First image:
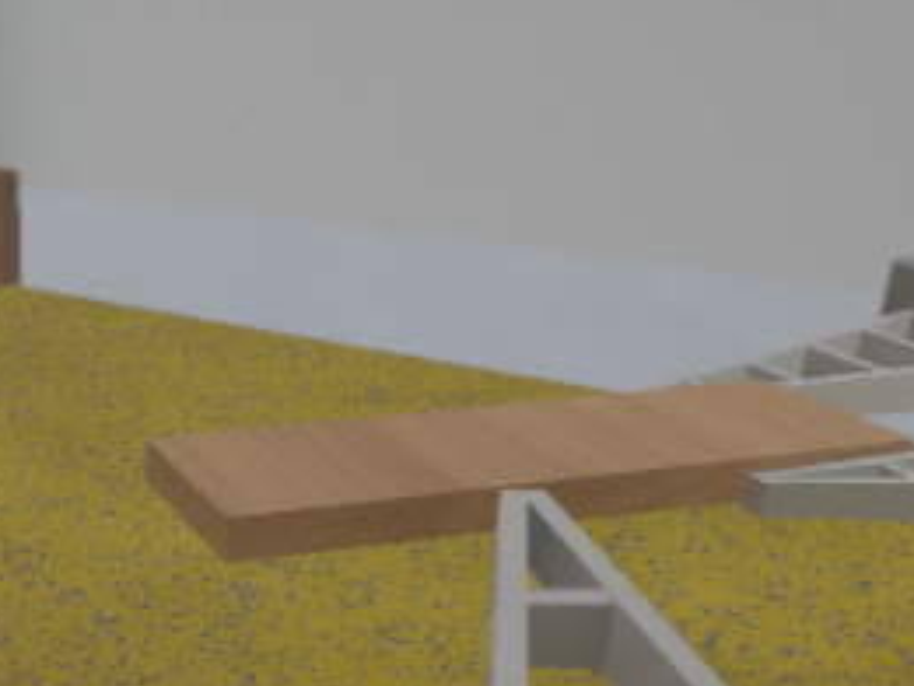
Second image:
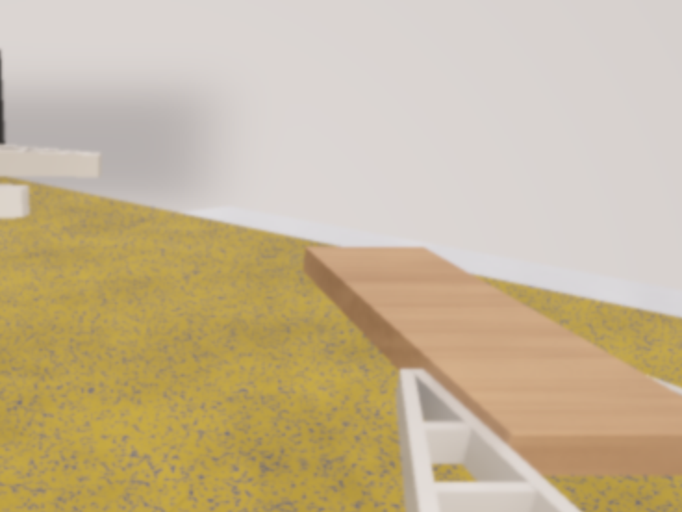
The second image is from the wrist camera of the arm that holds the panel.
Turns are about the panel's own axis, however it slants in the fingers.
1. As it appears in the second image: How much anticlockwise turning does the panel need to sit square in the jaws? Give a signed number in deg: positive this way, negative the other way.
0.0

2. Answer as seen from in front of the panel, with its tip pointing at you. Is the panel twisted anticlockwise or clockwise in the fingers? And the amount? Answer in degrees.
0.0°
